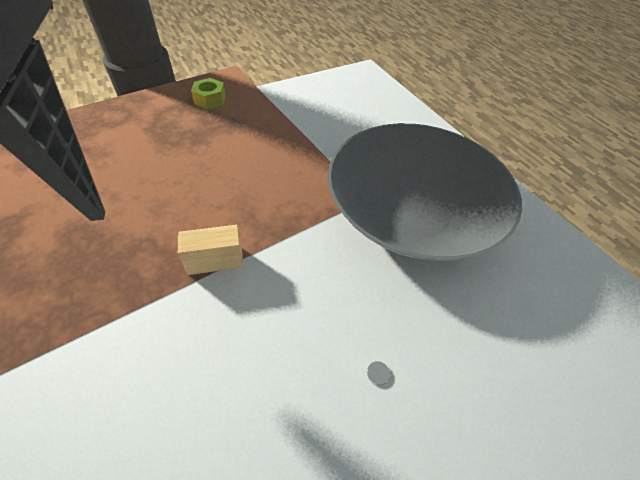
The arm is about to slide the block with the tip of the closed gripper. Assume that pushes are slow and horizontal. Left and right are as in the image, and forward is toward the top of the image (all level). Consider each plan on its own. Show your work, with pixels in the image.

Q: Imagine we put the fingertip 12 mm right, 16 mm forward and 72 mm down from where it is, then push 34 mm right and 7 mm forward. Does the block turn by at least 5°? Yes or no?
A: Center of mass: (212, 250)
Path: (154, 257) to (195, 251)
The line of the push goes through the center of mass.
That leaves almost no lever to turn it.
Answer: No

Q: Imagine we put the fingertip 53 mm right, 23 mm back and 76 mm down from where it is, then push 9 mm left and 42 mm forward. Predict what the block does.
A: Center of mass: (212, 250)
Path: (193, 300) to (193, 258)
Looking along the push, its line passes 17 mm left of the center of mass.
Pushing on the left turns it clockwise.
Answer: It slides, and turns clockwise by about 25° (seen from above).

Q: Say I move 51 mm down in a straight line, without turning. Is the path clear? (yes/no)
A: Path of the gripper's tip: (98, 216) to (125, 258)
Height above the table: 91 mm to 39 mm
Nothing is in the way.
Answer: yes

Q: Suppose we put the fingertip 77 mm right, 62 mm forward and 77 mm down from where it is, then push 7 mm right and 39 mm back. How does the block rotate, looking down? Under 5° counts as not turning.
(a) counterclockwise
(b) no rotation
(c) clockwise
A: Center of mass: (212, 250)
Path: (236, 223) to (239, 256)
Looking along the push, its line passes 23 mm left of the center of mass.
Pushing on the left turns it clockwise.
Answer: c

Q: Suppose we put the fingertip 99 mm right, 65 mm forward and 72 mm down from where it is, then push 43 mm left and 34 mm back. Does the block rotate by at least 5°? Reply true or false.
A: Center of mass: (212, 250)
Path: (259, 218) to (207, 244)
Looking along the push, its line passes 7 mm right of the center of mass.
The fingertip meets that side 63° from head-on, so it slides along it, and the force ends up near the center of mass.
Answer: false

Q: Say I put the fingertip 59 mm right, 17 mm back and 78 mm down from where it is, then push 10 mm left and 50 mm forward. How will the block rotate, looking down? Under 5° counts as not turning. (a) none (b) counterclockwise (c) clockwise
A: Center of mass: (212, 250)
Path: (201, 295) to (201, 246)
Looking along the push, its line passes 10 mm left of the center of mass.
Pushing on the left turns it clockwise.
Answer: c
